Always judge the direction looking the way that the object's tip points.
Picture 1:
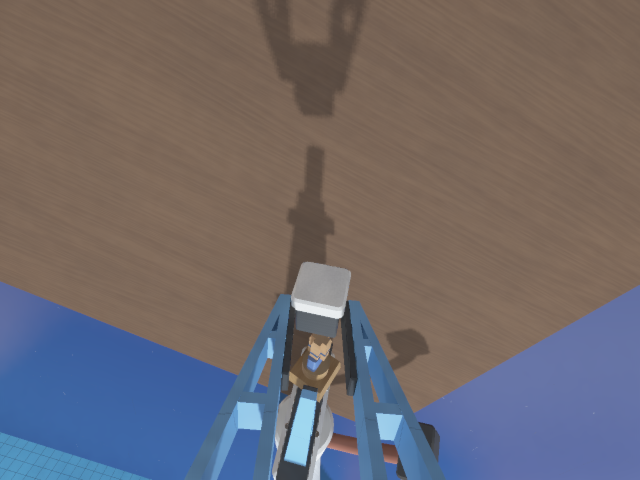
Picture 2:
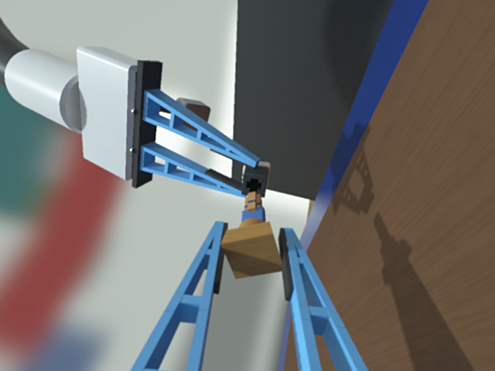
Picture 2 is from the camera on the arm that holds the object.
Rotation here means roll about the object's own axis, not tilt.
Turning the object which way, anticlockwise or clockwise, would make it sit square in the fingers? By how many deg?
clockwise, 21°
